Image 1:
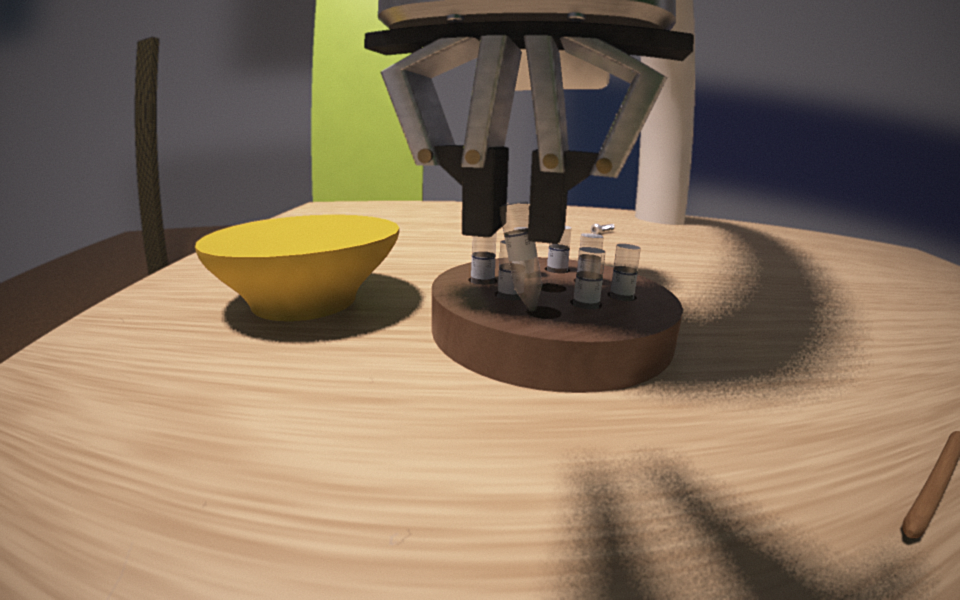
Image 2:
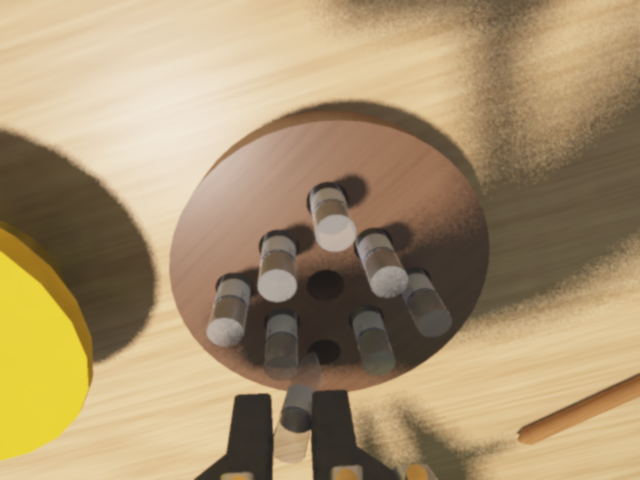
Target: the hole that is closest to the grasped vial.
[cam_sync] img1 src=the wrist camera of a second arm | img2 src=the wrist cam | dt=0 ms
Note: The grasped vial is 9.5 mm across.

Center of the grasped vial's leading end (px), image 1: [532, 310]
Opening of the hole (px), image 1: [543, 312]
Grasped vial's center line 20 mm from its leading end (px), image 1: [522, 251]
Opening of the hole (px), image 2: [323, 352]
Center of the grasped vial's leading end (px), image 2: [312, 354]
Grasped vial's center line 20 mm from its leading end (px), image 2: [300, 401]
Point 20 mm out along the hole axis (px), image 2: [329, 401]
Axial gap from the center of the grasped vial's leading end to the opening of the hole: 0 mm
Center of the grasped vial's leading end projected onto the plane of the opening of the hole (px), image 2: [312, 353]
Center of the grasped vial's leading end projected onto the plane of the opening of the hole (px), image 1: [532, 311]
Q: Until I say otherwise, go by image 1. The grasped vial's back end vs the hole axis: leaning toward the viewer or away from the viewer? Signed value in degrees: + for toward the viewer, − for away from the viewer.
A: -3
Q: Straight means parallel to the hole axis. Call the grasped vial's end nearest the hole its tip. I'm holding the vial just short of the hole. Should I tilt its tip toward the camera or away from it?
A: Away from the camera.
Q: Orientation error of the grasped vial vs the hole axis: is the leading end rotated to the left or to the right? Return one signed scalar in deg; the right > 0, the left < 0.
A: 14
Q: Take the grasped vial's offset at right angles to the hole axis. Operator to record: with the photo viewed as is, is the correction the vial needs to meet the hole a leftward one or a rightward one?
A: Rightward
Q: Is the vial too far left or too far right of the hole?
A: left
